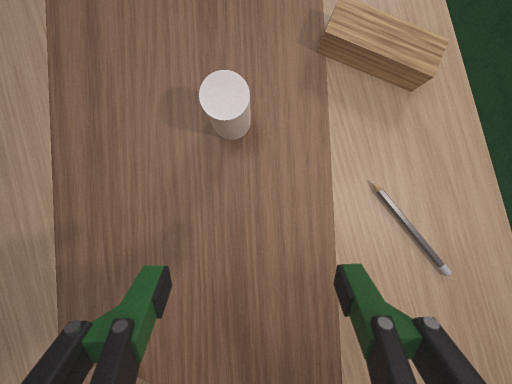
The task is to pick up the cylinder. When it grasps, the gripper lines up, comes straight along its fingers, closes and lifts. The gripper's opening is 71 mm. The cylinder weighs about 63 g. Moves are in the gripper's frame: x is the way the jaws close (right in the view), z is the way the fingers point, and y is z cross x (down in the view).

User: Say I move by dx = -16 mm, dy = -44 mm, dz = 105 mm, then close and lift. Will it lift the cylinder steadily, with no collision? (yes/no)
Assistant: no

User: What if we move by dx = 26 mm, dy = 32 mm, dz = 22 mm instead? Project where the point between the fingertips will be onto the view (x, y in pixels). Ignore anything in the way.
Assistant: (300, 286)

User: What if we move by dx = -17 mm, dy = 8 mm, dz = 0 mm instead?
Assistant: (215, 287)

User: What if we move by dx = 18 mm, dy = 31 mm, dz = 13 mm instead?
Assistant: (286, 298)

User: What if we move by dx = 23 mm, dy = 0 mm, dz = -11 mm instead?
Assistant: (311, 294)
